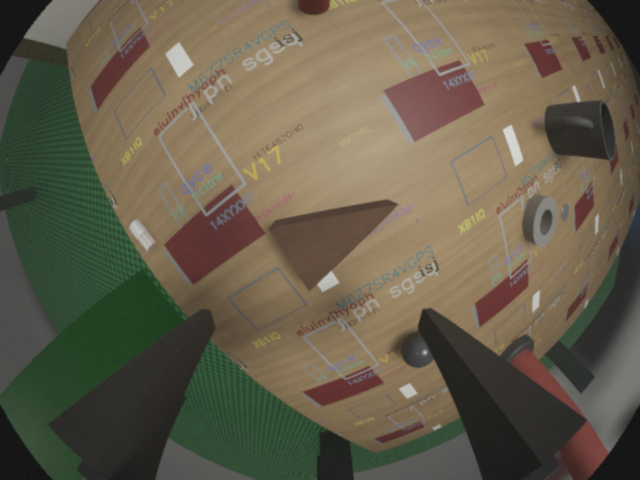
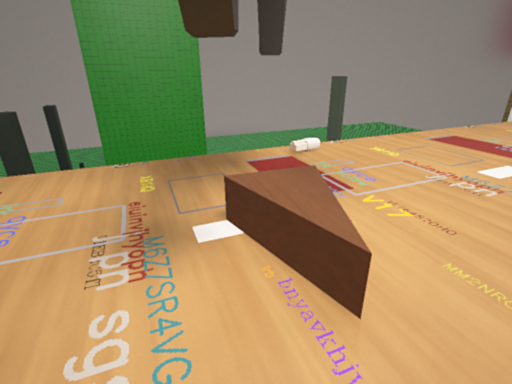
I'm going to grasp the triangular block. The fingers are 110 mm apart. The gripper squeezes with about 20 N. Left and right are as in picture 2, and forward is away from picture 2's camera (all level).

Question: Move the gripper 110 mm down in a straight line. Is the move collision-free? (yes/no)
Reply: no
